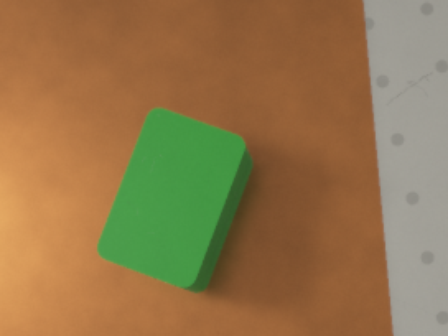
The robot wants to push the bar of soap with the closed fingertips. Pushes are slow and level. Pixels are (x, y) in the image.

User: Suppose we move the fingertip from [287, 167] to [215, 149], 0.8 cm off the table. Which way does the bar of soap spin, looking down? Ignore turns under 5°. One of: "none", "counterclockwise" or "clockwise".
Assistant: counterclockwise
